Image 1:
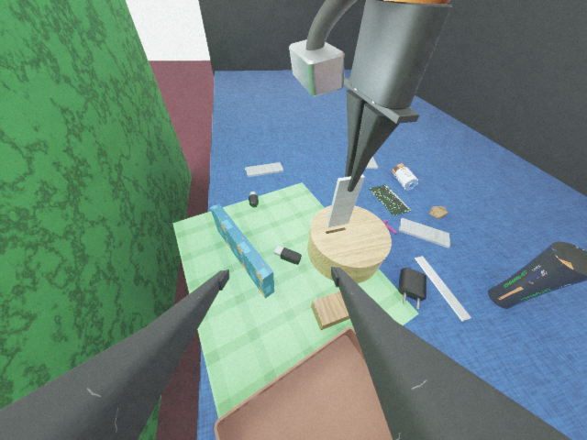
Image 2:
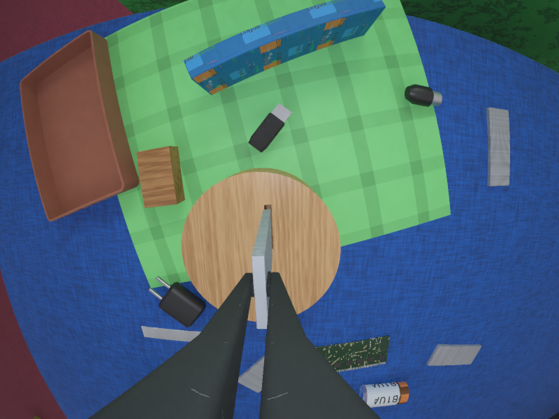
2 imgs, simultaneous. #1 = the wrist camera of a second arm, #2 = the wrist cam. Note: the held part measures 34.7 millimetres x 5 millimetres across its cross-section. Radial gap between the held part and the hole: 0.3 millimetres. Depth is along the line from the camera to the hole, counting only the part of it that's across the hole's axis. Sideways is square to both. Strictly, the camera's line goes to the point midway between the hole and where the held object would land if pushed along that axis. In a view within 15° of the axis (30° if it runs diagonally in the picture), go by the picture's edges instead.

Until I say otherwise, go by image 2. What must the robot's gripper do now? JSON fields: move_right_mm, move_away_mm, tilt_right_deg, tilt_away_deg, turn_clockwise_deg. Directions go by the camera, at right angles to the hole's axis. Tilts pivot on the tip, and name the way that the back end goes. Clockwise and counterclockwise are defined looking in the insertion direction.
{"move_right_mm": 0.0, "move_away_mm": 0.0, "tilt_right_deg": 0, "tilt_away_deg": 0, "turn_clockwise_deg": 0}
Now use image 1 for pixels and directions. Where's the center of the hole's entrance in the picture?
x=335, y=230
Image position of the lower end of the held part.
x=337, y=224
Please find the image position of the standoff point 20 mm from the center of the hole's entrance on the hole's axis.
x=338, y=222
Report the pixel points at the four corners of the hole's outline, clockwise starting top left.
x=324, y=231, x=344, y=227, x=346, y=229, x=326, y=234
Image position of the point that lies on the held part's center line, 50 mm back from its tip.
x=344, y=200
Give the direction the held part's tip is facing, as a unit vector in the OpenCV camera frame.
[-0.04, 0.67, 0.74]
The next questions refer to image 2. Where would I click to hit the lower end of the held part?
x=267, y=233
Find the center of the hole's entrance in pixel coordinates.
x=268, y=227
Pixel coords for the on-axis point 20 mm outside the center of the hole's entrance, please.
x=267, y=235
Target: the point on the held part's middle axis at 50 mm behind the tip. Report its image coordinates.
x=264, y=259
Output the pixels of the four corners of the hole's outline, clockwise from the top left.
x=264, y=204, x=271, y=204, x=273, y=249, x=266, y=249
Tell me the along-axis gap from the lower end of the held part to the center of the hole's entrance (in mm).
15 mm
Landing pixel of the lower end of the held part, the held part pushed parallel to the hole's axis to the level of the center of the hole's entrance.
x=268, y=227
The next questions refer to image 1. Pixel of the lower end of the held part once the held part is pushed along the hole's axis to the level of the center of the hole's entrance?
x=335, y=230
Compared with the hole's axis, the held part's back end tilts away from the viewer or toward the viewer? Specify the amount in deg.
0 degrees
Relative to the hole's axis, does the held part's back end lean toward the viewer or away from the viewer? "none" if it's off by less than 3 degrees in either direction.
none
